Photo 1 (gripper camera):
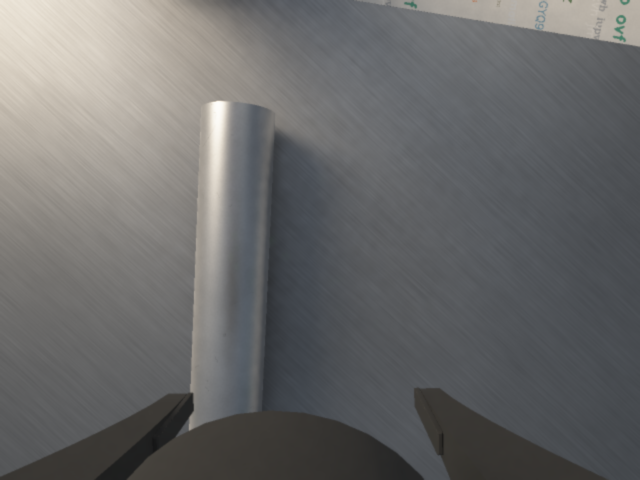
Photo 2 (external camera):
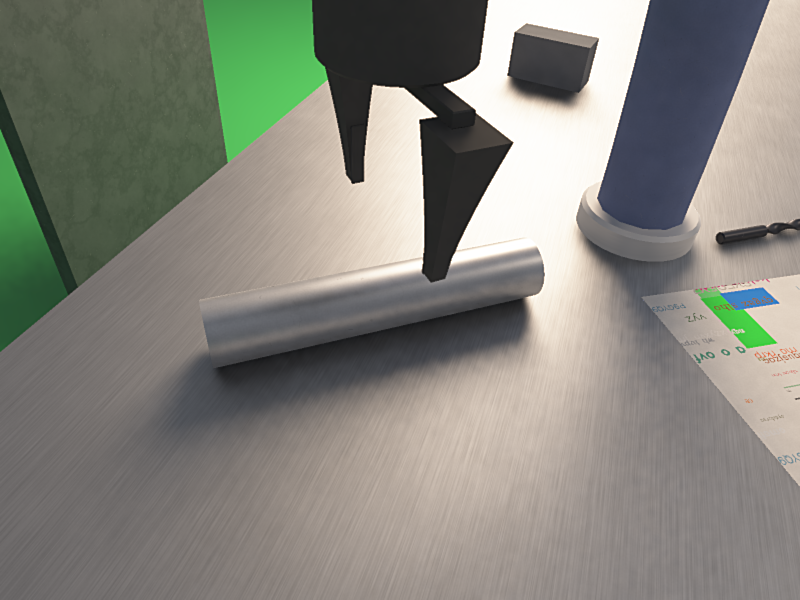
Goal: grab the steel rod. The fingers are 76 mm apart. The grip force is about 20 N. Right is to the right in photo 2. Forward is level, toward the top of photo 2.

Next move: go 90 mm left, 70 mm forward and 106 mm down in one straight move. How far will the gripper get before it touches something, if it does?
About 109 mm
